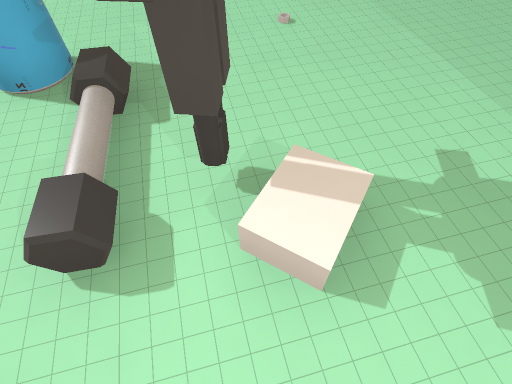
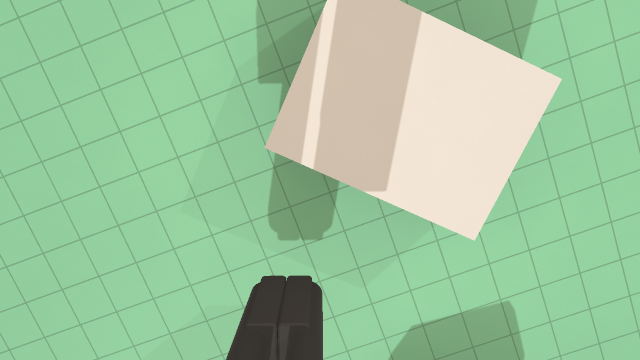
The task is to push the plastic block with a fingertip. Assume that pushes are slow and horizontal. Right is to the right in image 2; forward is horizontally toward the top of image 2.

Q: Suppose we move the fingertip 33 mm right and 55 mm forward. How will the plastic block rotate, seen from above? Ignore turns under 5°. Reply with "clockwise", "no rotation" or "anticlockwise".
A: no rotation
